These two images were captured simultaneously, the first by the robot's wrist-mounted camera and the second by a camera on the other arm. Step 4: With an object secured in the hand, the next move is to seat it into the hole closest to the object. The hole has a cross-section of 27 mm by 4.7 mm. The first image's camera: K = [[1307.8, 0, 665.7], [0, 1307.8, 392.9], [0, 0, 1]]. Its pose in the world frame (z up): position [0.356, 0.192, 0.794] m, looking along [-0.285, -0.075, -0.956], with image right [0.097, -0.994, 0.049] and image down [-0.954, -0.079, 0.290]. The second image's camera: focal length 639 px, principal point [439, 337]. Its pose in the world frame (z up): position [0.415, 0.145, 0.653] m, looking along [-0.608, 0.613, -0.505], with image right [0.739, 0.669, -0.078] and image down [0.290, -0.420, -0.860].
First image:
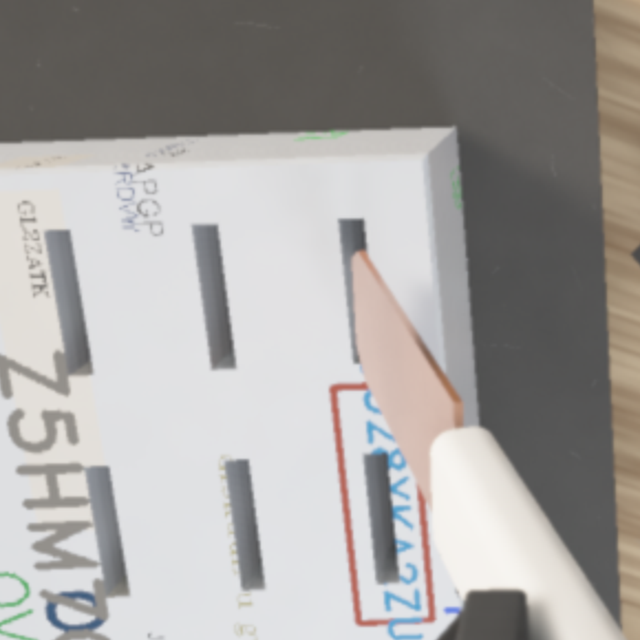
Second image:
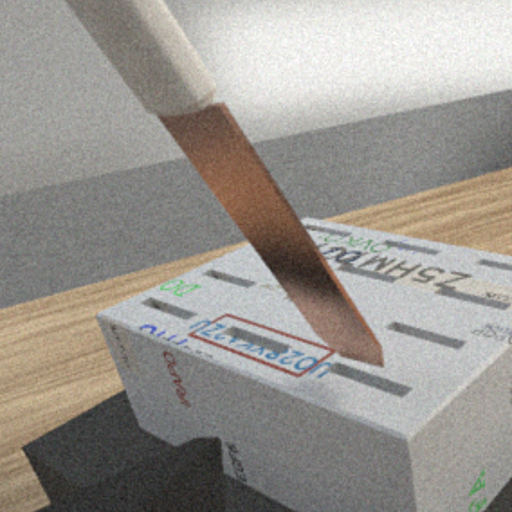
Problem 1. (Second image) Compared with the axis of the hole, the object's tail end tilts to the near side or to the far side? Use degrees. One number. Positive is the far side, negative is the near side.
-8
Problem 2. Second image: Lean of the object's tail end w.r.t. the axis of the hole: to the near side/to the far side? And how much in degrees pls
near side, 8°
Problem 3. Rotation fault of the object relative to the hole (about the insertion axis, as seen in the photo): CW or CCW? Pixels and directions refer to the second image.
CW
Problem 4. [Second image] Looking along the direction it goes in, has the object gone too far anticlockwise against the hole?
No
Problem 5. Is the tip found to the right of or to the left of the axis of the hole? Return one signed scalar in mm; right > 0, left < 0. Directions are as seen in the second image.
-0.6
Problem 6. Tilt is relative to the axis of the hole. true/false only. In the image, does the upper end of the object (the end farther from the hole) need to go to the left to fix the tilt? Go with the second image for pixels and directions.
false
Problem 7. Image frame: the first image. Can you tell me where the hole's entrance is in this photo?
[358, 292]
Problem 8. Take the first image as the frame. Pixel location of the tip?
[355, 300]
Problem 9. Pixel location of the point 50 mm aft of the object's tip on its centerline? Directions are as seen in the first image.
[420, 414]
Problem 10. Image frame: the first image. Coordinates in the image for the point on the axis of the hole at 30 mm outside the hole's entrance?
[325, 333]
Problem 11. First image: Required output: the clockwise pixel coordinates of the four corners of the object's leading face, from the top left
[351, 258], [355, 258], [359, 341], [356, 342]
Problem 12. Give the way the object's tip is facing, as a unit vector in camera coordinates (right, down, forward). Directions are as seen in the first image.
[-0.39, -0.39, 0.84]
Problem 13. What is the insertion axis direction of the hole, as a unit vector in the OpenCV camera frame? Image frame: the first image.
[-0.05, -0.29, 0.96]
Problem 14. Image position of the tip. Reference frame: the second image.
[362, 361]
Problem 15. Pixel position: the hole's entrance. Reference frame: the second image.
[367, 378]
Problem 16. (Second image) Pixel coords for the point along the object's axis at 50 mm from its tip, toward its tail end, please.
[255, 205]
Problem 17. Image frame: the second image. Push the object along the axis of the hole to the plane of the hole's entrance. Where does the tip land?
[365, 379]
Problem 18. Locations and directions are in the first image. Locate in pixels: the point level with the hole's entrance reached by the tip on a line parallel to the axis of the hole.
[361, 293]
